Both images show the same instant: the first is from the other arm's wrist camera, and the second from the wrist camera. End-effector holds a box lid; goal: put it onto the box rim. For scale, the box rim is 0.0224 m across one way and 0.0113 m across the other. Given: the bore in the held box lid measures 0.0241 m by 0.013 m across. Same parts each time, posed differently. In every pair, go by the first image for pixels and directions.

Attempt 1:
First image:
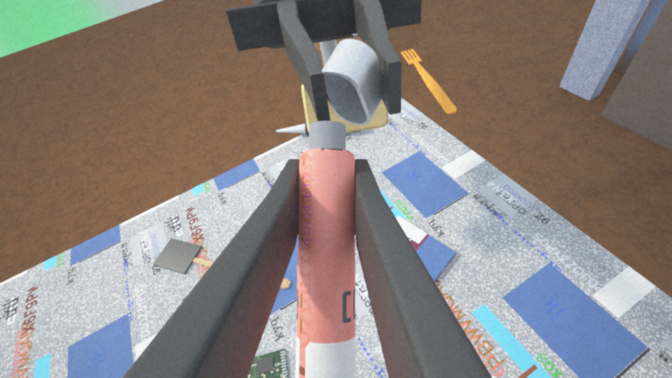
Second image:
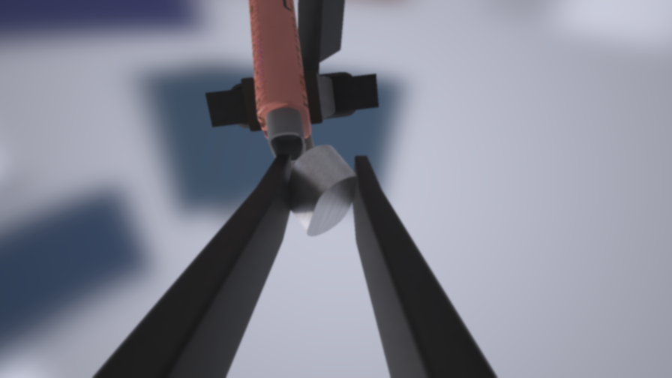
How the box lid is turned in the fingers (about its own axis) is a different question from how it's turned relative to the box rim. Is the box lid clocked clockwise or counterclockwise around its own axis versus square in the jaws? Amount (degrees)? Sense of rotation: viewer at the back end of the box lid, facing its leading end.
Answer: 17.9° clockwise
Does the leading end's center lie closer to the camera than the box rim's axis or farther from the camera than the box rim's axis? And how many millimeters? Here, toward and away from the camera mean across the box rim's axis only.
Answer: 2.0 mm farther
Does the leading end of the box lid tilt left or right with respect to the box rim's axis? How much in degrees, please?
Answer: 26.1° left

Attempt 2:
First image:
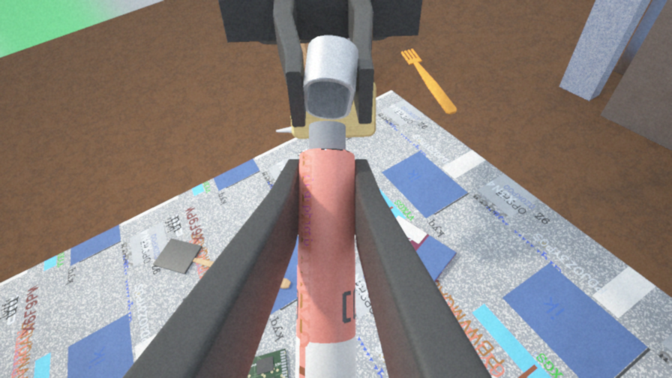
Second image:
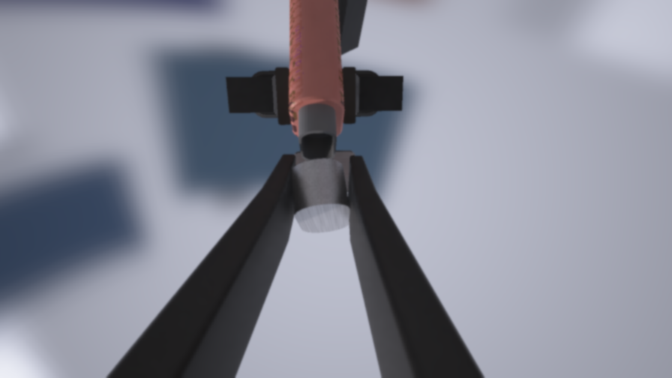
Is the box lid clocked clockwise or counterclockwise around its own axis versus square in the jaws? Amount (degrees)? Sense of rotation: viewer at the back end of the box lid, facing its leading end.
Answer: 3.5° counterclockwise
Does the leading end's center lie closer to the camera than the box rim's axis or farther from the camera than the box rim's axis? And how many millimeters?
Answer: 4.6 mm closer
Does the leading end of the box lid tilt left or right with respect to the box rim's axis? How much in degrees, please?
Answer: 5.0° left

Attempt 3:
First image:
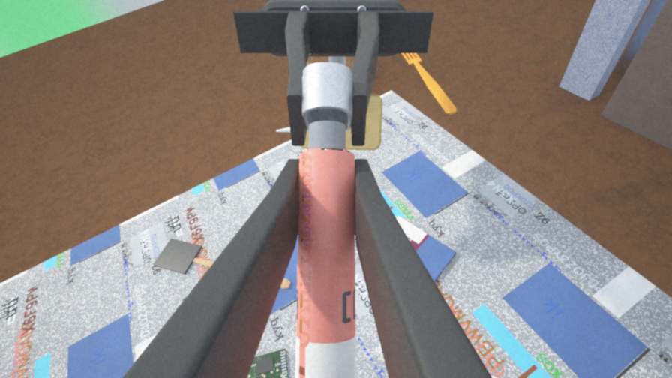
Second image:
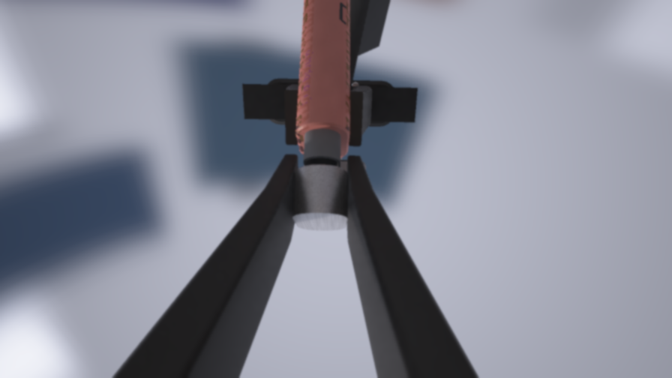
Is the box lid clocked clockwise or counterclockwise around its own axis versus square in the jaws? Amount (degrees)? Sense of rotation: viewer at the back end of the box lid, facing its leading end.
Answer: 0.0°
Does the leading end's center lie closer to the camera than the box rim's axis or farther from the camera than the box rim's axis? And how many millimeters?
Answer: 0.0 mm
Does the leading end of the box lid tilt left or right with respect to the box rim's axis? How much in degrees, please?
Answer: 0.0°
